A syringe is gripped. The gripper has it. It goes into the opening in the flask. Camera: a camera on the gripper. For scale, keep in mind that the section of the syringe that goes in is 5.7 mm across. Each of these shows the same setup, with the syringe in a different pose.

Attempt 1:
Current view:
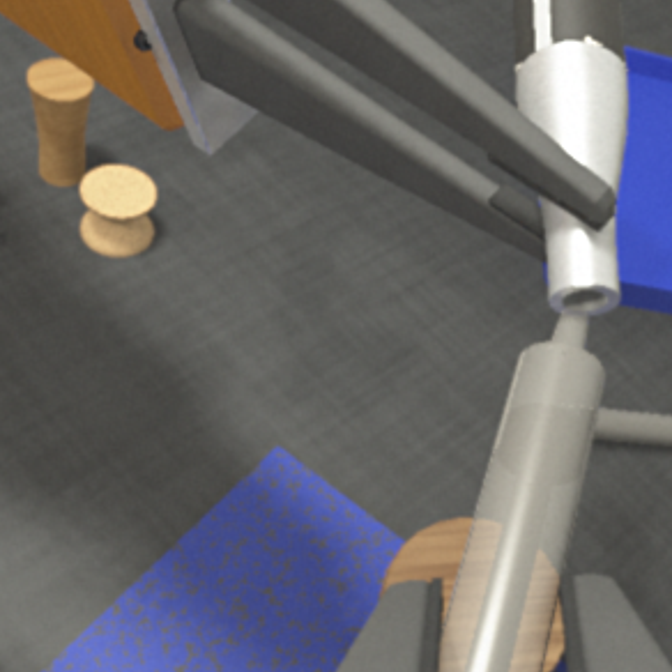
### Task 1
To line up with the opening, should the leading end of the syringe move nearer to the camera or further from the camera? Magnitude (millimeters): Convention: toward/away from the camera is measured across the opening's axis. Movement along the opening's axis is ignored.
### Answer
3 mm nearer
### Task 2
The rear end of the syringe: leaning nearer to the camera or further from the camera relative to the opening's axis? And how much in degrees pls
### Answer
16° nearer
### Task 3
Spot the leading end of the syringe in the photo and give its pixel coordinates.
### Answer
(575, 316)
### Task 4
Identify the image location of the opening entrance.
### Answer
(584, 300)

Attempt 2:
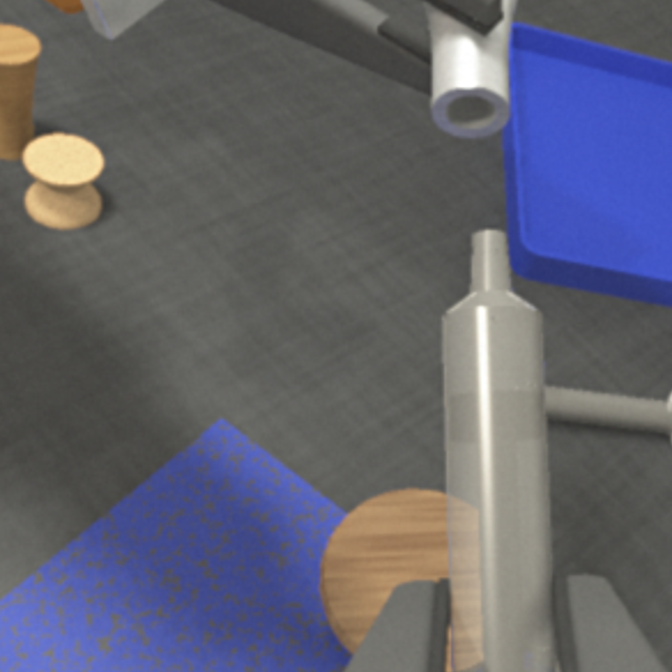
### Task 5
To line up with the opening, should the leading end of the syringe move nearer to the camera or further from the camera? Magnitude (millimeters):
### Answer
3 mm nearer
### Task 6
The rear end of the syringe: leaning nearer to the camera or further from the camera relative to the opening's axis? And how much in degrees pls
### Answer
19° further
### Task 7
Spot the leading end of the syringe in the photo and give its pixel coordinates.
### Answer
(489, 234)
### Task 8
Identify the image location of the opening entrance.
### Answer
(470, 112)

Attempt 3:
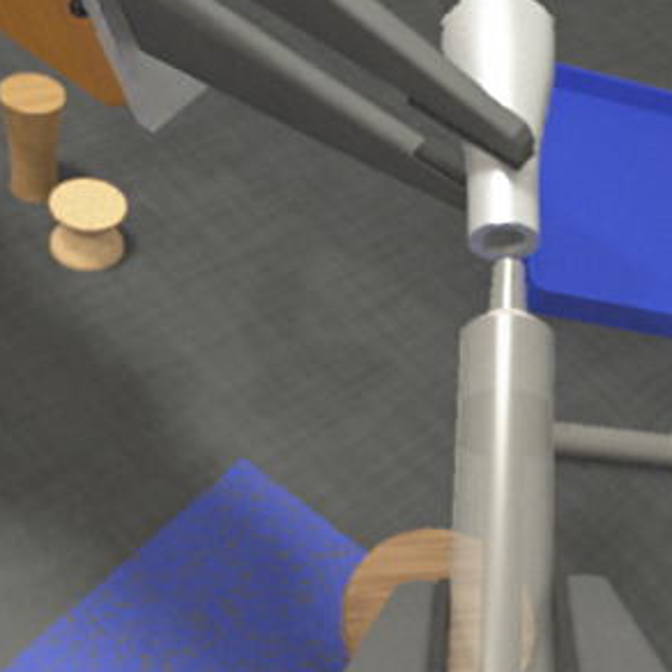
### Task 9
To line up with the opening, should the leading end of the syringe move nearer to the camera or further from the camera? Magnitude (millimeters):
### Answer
3 mm further
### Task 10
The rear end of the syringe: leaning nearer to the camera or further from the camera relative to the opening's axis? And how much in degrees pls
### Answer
3° further
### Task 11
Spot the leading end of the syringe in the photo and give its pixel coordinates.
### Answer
(509, 266)
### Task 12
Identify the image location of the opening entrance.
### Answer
(504, 241)
